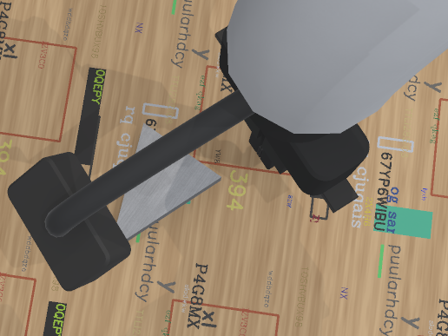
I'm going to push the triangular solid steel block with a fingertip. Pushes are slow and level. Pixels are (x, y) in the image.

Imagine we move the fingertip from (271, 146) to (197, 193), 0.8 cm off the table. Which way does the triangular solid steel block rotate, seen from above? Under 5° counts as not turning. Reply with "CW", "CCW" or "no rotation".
CW
